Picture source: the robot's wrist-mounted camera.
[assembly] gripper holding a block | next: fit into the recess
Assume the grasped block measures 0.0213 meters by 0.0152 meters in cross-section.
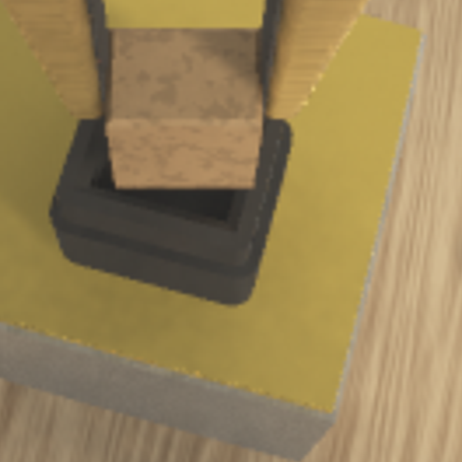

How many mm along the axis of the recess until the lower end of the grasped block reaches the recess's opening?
3 mm
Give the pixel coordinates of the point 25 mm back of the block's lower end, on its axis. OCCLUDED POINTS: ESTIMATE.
x=184, y=74
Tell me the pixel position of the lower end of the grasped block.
x=184, y=143
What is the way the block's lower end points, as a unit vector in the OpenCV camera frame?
[0.00, 0.27, 0.96]
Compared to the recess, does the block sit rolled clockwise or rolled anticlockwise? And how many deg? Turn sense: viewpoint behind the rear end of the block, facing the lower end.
anticlockwise, 16 degrees
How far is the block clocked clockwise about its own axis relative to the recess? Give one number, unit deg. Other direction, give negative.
-16
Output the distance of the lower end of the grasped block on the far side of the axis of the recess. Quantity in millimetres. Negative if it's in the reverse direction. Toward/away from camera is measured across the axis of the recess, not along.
0
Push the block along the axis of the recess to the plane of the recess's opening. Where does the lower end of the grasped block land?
x=184, y=150
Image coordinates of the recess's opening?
x=171, y=152
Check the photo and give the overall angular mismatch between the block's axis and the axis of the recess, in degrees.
0 degrees
